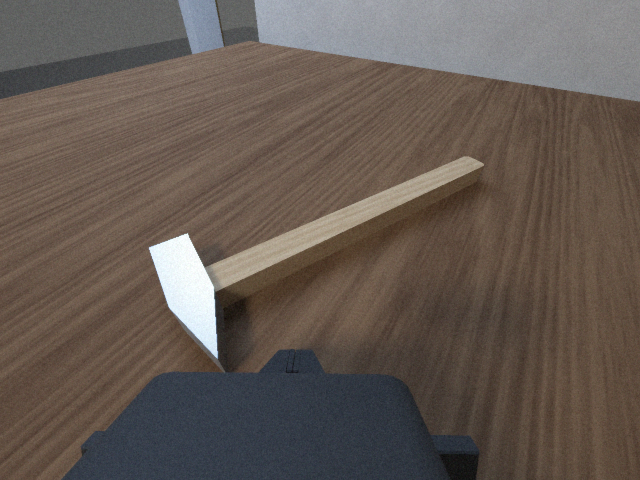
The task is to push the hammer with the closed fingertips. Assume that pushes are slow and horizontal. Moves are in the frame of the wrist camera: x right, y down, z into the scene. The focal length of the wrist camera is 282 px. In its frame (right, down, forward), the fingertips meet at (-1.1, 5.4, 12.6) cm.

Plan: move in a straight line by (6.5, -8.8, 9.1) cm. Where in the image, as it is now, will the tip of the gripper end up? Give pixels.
(391, 194)

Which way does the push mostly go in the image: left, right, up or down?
up

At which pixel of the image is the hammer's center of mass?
(227, 275)

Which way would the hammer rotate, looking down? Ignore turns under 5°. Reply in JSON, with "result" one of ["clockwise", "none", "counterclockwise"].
{"result": "counterclockwise"}
